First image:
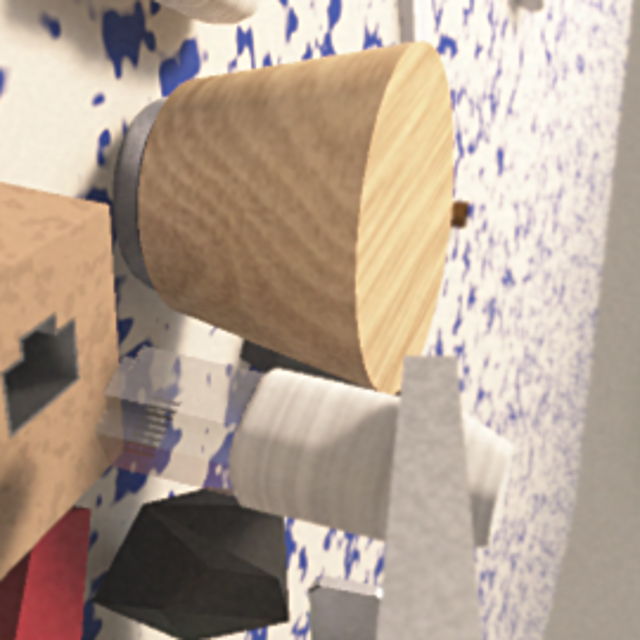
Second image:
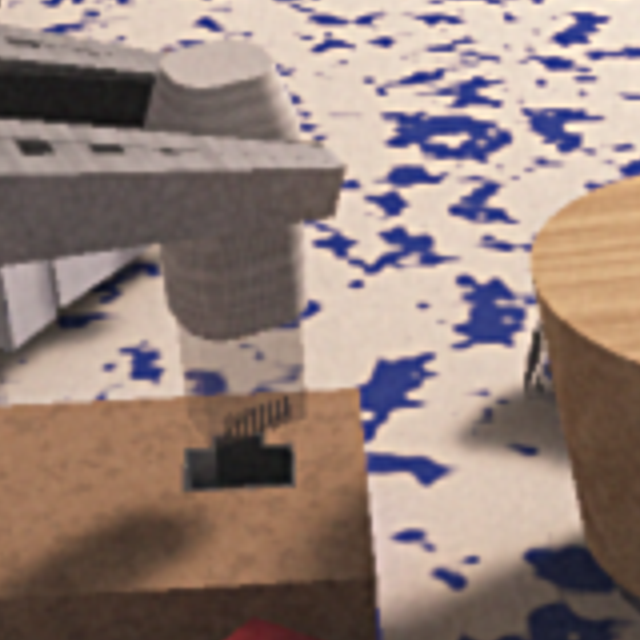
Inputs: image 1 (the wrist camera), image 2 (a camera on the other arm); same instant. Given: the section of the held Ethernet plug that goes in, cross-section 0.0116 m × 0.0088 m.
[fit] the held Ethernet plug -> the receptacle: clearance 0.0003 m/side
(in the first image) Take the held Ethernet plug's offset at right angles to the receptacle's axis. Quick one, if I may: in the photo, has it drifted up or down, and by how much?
Down, 0.8 mm
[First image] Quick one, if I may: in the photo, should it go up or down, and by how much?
Up, 0.8 mm
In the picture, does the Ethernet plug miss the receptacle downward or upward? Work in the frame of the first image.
It misses downward in the picture.
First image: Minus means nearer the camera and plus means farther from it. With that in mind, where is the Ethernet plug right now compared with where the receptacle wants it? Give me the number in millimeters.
+2.5 mm
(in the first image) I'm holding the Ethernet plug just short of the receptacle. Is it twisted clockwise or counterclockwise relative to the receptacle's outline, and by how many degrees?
Counterclockwise, 23 degrees.
